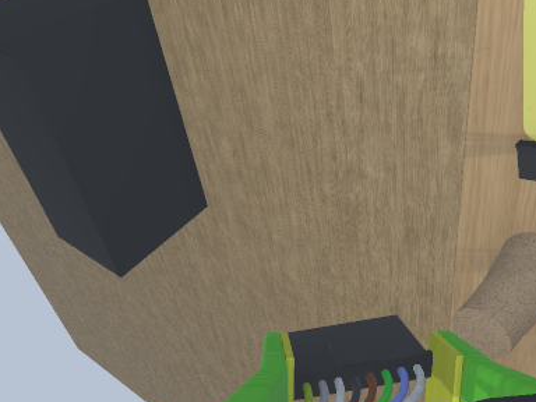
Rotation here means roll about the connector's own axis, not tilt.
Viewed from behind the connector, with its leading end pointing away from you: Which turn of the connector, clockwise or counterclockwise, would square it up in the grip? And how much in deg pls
7° clockwise
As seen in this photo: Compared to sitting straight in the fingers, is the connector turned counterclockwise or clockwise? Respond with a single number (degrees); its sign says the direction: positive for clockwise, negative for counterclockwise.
-7
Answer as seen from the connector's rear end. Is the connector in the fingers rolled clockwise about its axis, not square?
no
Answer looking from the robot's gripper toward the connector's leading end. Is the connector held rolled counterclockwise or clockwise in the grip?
counterclockwise
